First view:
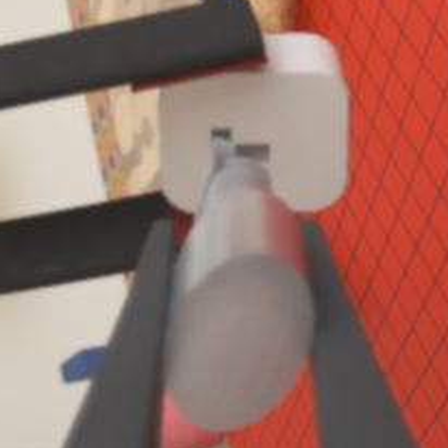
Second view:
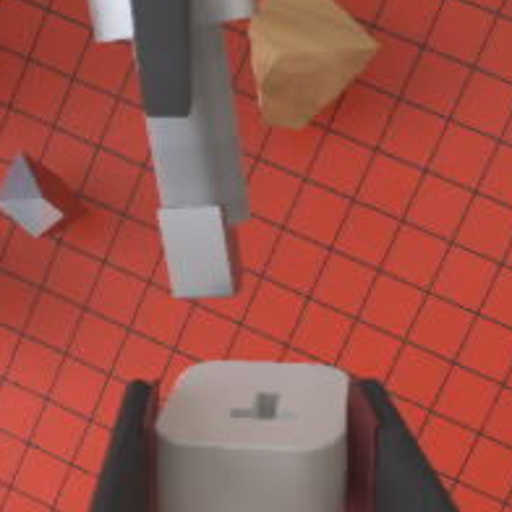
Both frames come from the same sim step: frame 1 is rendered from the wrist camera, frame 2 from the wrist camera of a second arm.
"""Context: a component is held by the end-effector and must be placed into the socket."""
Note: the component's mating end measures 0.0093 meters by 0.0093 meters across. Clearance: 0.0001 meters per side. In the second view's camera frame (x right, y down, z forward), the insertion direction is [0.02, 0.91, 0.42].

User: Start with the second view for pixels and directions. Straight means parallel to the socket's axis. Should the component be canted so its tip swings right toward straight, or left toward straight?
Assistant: Left

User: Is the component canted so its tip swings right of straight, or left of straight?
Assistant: Right

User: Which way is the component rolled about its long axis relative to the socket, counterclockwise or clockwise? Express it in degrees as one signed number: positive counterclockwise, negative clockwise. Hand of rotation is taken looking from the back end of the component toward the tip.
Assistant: -18

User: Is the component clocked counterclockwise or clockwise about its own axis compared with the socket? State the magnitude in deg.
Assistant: Clockwise, 18°

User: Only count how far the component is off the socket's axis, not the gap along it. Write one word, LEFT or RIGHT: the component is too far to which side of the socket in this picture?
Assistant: LEFT

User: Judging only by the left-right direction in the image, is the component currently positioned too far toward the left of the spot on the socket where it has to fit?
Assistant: Yes

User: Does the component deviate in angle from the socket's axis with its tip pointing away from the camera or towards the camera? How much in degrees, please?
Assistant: Towards, 1°

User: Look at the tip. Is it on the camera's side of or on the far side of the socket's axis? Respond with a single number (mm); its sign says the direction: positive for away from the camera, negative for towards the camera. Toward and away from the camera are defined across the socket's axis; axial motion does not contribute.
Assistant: 0.2
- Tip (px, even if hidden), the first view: (236, 172)
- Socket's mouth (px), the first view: (241, 153)
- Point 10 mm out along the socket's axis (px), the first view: (241, 183)
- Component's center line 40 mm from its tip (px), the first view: (237, 303)
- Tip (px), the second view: (218, 287)
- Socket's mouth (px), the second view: (265, 405)
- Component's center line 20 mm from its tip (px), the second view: (194, 137)
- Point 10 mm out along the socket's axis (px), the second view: (265, 340)
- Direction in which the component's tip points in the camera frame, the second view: [0.15, 0.90, 0.40]
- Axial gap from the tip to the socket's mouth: 17.8 mm
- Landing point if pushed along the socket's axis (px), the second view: (221, 405)
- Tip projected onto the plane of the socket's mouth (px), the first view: (235, 119)

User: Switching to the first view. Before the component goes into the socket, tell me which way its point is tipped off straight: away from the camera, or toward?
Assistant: Away

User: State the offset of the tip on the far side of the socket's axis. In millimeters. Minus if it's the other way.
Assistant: -6.3

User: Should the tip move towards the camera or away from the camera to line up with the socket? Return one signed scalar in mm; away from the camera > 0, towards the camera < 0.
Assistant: 6.3
